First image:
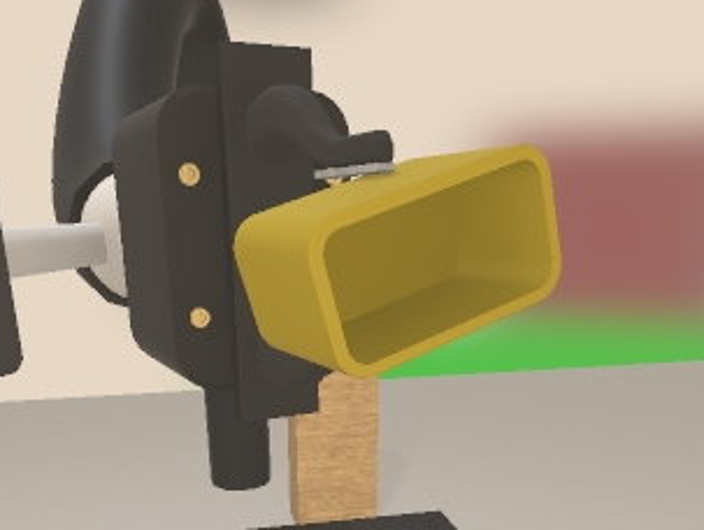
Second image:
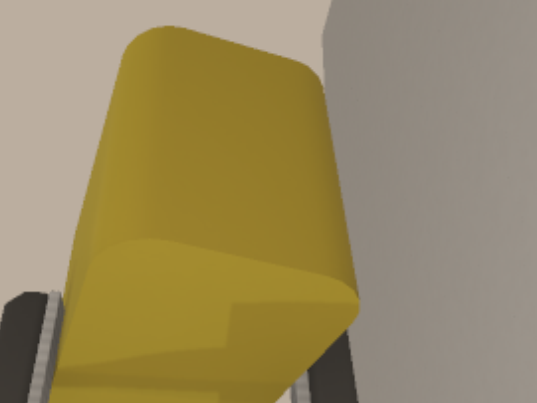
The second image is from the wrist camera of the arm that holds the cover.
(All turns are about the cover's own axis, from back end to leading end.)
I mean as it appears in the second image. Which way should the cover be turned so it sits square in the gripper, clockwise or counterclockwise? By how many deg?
counterclockwise, 16°
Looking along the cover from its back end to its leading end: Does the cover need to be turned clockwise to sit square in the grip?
no
